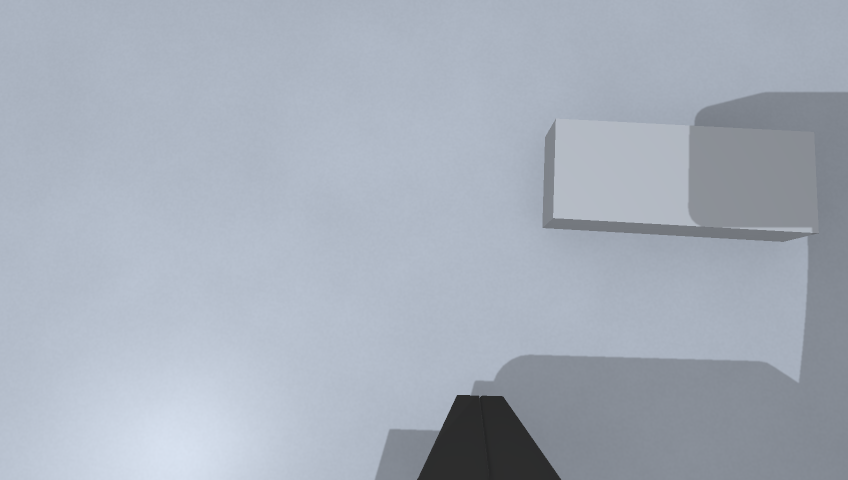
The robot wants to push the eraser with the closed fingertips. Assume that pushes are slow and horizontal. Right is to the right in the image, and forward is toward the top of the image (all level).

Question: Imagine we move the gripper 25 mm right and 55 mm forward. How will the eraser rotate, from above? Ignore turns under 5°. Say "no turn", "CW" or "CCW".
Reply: CW

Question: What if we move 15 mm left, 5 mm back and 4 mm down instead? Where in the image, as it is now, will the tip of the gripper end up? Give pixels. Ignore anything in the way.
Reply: [410, 429]

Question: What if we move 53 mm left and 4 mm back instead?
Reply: [235, 426]
